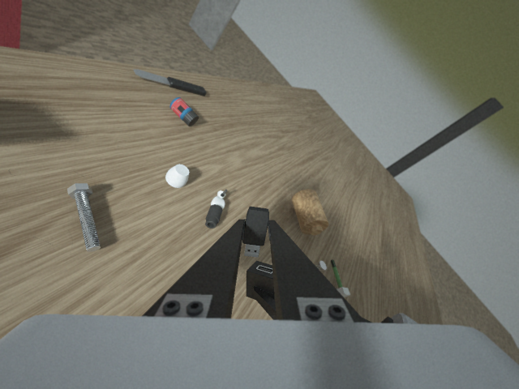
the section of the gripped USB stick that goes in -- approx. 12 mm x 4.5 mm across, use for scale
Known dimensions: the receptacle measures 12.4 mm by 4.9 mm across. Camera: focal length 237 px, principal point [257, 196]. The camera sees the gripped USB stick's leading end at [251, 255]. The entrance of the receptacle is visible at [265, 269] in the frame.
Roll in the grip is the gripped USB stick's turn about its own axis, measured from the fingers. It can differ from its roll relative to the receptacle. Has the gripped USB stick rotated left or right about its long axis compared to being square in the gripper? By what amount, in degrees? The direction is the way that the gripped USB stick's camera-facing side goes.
Can't tell exactly from this view: somewhere between 3.0 deg left and 26.0 deg right. A closer look or another angle would help.

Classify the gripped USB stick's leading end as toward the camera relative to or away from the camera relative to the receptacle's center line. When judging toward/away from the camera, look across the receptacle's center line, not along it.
Away

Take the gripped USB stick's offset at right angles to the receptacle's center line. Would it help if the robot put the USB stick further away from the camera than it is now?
No

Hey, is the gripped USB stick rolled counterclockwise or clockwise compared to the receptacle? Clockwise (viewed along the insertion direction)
Counterclockwise

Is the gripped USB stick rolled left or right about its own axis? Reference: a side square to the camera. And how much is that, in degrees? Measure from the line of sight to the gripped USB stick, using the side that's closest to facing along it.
Unclear from this view: probably between 15.0 deg left and 14.0 deg right. I'd look again from closer, or from another side.

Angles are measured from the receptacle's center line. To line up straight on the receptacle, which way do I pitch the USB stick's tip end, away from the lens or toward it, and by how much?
Toward the lens, 3.7°

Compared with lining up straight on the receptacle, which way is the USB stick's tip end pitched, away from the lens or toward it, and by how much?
Away from the lens, 3.7°

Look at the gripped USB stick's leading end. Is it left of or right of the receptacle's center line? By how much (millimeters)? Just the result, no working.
Left, 12.0 mm

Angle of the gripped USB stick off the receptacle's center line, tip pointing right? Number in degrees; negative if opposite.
-7.5

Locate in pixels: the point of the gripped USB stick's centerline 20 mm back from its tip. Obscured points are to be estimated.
[254, 233]

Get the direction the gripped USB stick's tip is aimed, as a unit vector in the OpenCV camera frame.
[-0.16, 0.93, 0.32]

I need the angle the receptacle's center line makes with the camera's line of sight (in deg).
57.8 deg

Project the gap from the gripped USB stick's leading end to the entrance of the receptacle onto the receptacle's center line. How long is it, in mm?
10.1 mm

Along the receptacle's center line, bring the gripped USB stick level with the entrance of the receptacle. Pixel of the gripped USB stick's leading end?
[250, 266]
